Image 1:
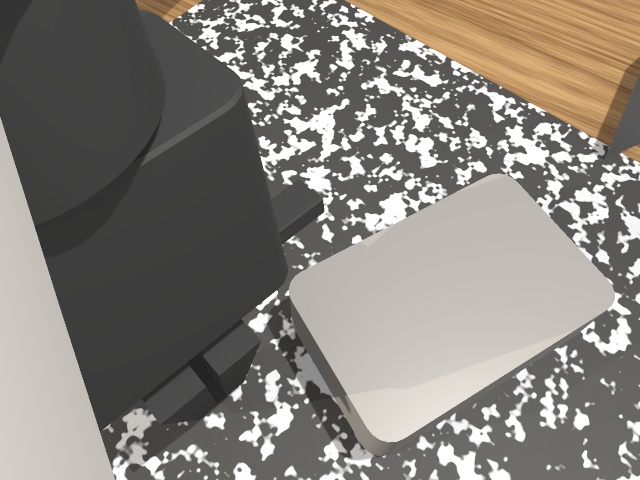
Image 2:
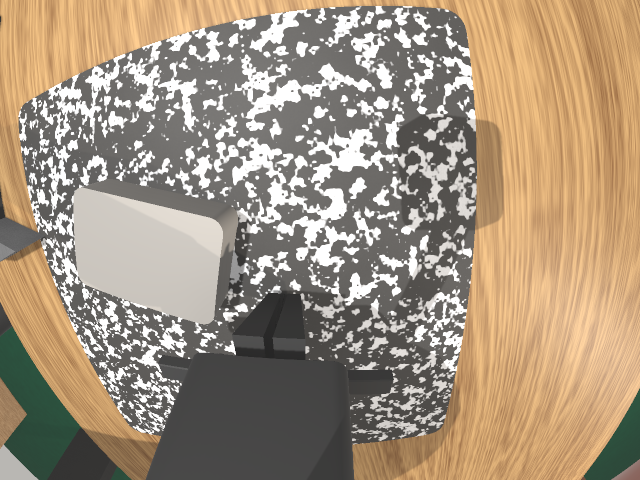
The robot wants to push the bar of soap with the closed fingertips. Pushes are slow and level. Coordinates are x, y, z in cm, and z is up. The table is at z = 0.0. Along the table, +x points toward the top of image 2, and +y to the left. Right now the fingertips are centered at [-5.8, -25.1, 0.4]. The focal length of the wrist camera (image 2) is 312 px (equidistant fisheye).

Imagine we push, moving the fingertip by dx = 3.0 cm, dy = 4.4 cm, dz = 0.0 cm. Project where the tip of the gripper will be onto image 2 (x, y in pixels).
[197, 244]

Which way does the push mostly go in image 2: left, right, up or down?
left

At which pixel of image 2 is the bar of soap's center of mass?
[149, 247]

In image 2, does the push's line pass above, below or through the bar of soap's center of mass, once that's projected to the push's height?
Above it

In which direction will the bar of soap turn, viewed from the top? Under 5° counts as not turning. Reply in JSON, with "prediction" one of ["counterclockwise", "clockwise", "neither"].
{"prediction": "counterclockwise"}

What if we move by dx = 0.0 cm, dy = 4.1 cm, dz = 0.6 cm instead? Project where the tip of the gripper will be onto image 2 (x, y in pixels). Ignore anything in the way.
[207, 302]
